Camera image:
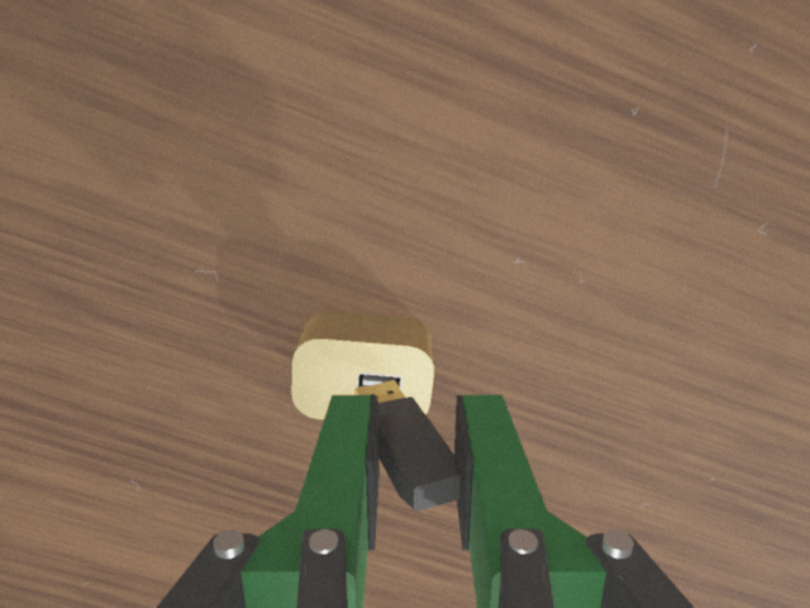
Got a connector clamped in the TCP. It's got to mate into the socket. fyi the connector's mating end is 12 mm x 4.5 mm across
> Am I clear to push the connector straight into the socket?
No. Swing the connector's tail end 21.1° to the left, pivoting on its tip. Roll it 5.4° clockwise, as seen from its tail end. Move the connector 1.1 mm to the right and 0.9 mm away from the viewer. Then push it straight in.
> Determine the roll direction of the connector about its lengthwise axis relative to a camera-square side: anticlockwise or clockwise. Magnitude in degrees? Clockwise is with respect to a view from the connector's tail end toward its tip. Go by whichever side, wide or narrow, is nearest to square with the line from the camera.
Clockwise, 25.5°
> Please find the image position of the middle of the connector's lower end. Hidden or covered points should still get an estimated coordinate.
(374, 390)
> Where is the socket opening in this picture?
(379, 382)
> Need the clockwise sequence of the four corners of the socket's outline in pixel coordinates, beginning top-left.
(358, 373), (401, 377), (399, 391), (357, 388)
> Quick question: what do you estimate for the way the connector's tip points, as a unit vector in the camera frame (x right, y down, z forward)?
[-0.36, -0.39, 0.85]
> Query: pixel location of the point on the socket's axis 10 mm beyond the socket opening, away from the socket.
(377, 400)
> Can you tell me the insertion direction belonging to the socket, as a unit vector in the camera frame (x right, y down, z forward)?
[0.00, -0.38, 0.93]
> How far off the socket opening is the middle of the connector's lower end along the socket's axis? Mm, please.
6.2 mm
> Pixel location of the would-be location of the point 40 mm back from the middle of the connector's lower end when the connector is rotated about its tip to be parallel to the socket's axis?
(366, 483)
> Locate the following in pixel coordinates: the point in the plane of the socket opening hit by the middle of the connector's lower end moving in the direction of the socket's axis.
(375, 379)
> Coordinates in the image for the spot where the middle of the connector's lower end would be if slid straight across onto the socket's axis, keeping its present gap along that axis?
(378, 393)
